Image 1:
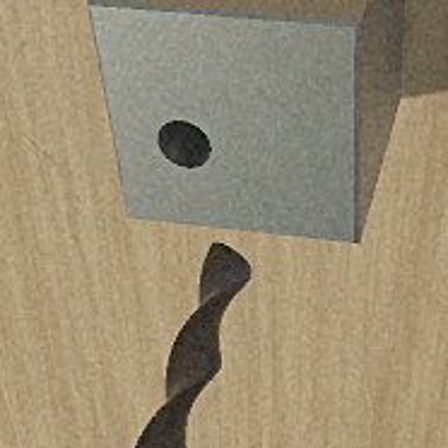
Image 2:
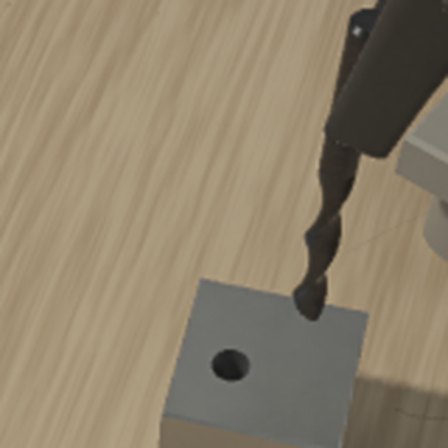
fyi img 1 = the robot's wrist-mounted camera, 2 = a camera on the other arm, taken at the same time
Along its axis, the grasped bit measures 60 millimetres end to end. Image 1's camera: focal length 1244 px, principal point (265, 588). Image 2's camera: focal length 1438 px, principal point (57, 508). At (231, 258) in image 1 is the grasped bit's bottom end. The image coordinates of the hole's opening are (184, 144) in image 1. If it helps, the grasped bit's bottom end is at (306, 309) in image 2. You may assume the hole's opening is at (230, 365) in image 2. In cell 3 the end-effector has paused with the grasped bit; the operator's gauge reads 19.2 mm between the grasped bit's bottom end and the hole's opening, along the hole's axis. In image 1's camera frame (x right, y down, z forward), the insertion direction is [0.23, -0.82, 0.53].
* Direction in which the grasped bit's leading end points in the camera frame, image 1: [0.22, -0.81, 0.54]
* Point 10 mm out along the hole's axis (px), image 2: (235, 331)
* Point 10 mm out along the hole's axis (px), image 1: (162, 197)
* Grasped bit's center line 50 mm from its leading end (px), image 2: (358, 78)
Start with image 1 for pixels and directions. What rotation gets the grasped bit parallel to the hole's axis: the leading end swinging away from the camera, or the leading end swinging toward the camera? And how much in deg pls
Toward, 1°
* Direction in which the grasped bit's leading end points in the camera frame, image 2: [0.01, 0.50, 0.87]
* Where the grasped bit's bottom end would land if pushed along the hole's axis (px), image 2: (292, 376)
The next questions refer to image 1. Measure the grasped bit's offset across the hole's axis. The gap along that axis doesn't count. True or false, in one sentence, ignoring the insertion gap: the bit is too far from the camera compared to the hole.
False, it is not too far from the camera.
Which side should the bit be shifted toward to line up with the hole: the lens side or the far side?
the far side
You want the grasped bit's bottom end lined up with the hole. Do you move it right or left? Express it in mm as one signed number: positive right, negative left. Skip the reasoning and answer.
-9.9
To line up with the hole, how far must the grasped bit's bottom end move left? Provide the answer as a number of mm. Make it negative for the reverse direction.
9.9
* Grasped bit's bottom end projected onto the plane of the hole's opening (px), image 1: (270, 150)
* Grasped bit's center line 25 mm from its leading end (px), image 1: (173, 421)
